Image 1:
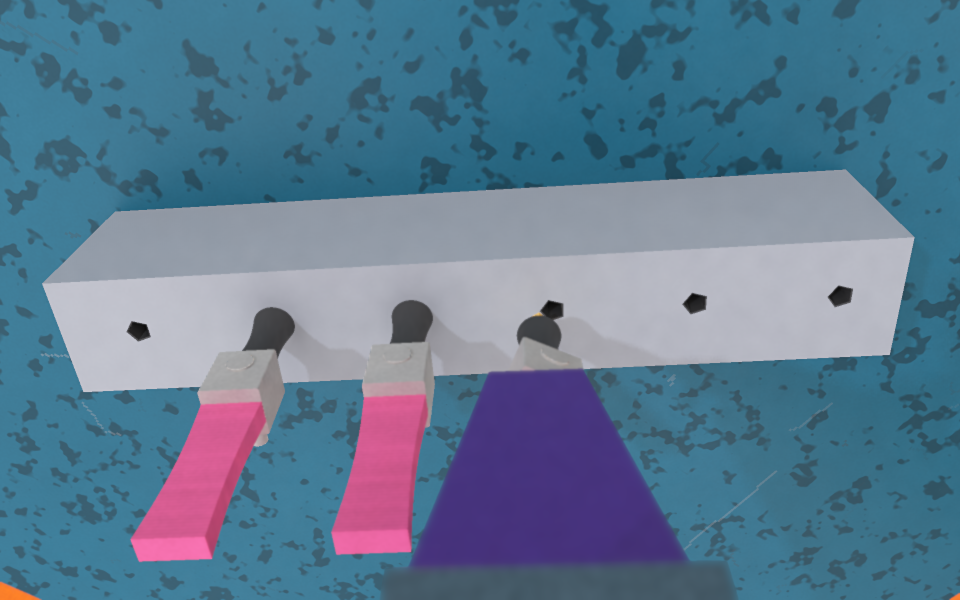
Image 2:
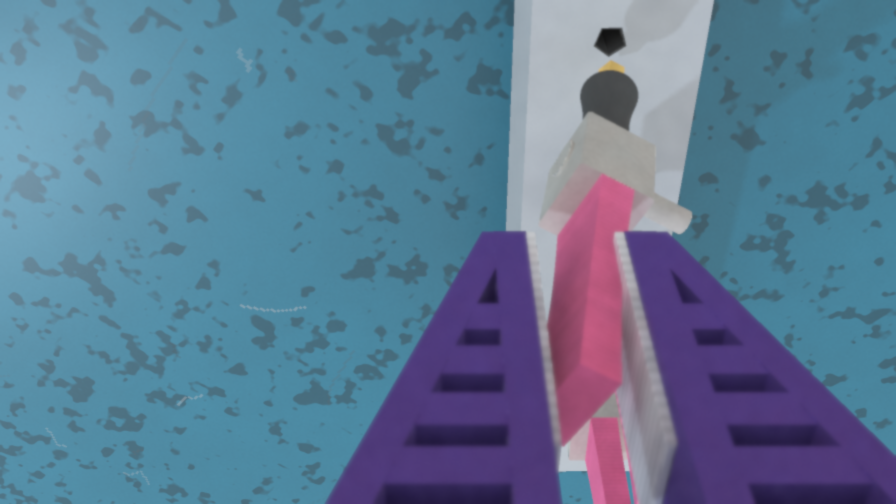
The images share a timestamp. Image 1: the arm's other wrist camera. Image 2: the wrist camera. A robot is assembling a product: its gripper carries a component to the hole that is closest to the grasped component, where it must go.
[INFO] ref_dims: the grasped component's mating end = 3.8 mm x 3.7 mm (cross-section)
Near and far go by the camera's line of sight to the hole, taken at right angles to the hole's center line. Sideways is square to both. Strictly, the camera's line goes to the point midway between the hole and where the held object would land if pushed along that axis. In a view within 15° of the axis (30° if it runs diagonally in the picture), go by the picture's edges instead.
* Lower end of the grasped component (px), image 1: [538, 321]
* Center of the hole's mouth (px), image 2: [610, 41]
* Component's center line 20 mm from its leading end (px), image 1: [540, 361]
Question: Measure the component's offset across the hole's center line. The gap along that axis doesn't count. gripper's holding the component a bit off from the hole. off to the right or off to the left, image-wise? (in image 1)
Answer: to the left
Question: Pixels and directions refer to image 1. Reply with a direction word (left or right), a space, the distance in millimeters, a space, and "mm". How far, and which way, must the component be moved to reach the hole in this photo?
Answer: right 3 mm
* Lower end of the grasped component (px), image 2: [612, 71]
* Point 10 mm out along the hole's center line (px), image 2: [620, 70]
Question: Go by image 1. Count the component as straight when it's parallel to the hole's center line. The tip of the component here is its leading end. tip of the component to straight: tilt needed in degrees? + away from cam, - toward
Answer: -11°
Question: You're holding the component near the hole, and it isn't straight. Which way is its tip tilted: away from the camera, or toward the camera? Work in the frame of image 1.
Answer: away
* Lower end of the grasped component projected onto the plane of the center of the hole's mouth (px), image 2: [608, 59]
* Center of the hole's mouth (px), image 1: [552, 310]
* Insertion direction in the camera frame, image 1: [0.02, -0.50, 0.87]
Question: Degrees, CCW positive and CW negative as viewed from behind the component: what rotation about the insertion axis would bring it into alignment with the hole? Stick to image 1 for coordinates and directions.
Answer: 25°
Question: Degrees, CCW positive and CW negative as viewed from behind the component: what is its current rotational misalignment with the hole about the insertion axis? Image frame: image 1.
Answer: -25°
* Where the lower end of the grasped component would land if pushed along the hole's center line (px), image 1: [537, 311]
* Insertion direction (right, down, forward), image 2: [0.00, -0.61, 0.79]
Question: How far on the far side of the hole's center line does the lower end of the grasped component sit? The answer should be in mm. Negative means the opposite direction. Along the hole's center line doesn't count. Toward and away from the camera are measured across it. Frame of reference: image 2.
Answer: 3
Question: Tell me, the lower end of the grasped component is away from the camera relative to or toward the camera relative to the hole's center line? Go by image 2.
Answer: Away
